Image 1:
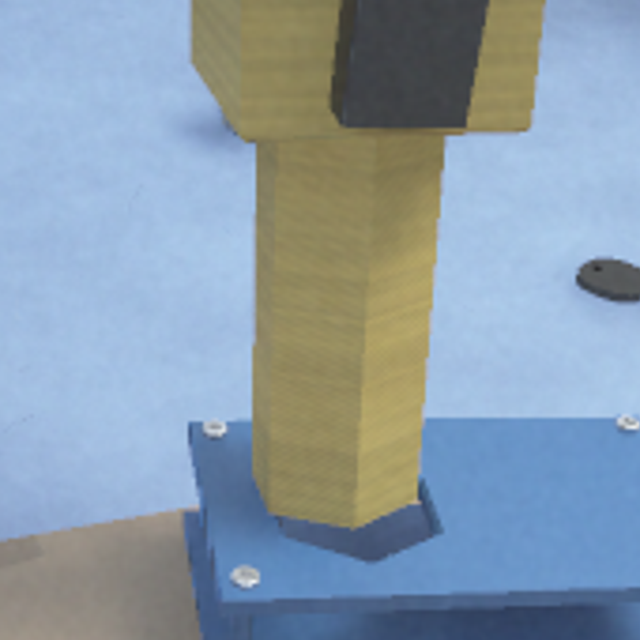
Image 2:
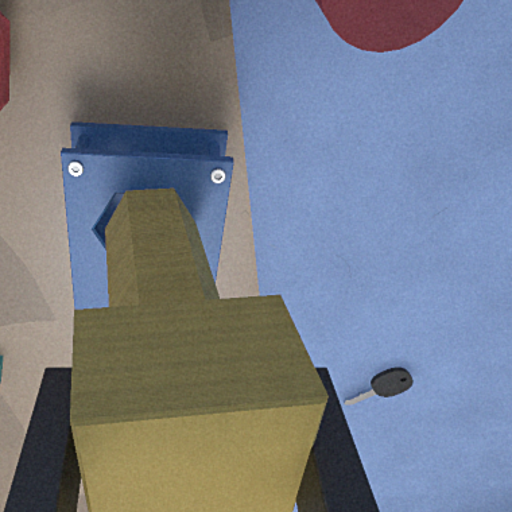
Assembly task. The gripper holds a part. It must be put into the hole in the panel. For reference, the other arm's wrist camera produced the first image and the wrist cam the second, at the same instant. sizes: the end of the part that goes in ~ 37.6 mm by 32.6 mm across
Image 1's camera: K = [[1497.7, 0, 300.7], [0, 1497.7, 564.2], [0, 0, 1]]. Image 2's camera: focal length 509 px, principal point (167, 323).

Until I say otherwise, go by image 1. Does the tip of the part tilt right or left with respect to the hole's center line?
Right

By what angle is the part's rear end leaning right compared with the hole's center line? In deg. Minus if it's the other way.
-4

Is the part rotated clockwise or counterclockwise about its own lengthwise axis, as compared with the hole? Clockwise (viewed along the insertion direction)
Counterclockwise

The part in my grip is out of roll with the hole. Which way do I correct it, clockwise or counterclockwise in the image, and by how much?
Clockwise, by 3°.

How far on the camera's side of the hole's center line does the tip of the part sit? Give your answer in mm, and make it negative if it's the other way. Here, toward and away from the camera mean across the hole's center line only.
-3

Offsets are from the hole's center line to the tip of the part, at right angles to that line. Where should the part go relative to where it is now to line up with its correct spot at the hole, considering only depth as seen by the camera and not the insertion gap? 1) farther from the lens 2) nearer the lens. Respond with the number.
2

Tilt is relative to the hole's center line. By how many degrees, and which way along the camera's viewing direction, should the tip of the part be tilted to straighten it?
6° away from the camera

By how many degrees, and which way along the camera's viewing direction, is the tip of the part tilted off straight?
6° toward the camera

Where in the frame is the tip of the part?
(332, 485)

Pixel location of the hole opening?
(355, 506)

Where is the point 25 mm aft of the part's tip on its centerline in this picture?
(337, 381)

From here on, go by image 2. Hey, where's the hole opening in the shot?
(139, 231)

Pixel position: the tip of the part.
(151, 226)

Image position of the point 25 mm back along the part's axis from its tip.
(157, 259)

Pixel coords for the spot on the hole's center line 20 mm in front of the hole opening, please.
(137, 259)

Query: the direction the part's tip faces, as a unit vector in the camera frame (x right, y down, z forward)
[-0.12, -0.65, 0.75]

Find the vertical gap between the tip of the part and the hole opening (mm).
2

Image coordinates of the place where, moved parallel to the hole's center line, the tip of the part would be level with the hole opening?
(151, 223)

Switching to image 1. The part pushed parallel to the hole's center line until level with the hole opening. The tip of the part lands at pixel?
(331, 494)

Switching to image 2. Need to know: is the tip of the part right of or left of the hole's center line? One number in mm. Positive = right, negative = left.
+4

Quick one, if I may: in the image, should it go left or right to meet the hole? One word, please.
left

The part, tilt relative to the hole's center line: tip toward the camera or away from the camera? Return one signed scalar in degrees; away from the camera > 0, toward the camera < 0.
+3

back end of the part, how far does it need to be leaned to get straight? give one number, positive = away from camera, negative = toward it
+3°
